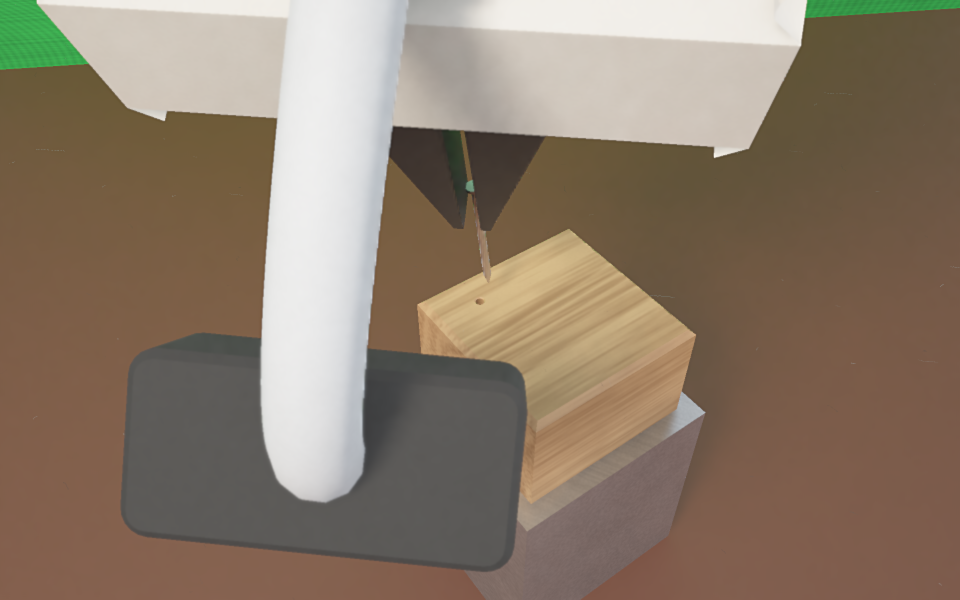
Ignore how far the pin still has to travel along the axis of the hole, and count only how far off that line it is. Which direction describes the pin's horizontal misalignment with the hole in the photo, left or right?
Right

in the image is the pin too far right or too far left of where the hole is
too far right

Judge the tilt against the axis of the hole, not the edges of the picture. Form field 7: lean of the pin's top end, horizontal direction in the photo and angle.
Left, 6°

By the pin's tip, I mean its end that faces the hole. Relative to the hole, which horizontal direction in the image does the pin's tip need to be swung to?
Left

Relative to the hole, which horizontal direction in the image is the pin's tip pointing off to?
Right
